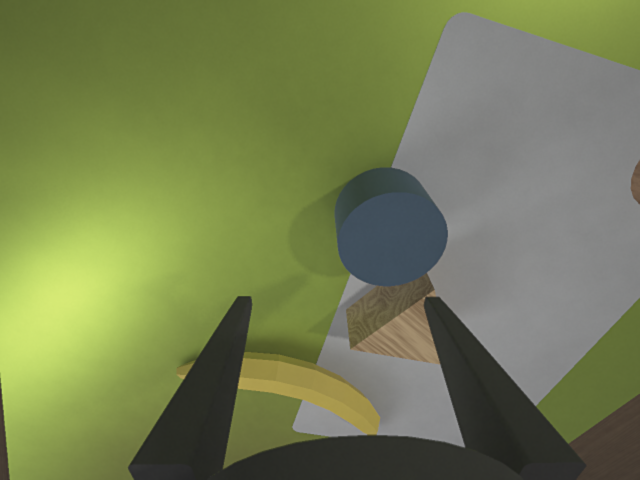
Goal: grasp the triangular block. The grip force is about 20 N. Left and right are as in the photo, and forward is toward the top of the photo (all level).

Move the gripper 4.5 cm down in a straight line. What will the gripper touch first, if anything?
The cylinder
